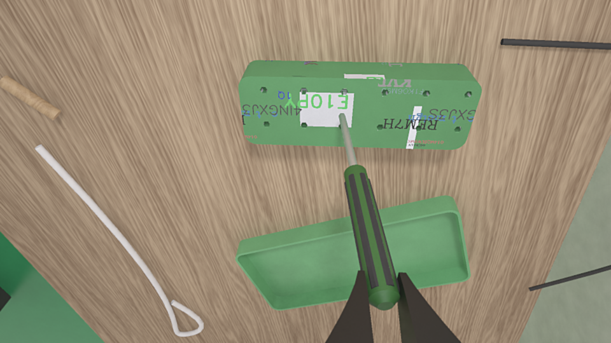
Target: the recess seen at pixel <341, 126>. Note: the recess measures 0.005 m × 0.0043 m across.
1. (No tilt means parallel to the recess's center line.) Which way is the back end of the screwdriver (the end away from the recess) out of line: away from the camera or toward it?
Away from the camera

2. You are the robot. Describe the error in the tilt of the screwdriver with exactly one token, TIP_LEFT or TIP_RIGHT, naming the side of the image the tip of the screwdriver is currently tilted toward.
TIP_LEFT

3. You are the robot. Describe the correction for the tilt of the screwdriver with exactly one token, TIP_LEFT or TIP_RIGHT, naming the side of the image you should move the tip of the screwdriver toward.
TIP_RIGHT

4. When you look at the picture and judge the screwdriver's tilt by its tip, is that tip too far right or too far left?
The tip is too far left.

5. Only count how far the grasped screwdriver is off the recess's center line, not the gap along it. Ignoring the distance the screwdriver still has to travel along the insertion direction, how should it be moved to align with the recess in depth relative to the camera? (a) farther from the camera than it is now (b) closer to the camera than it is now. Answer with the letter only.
a
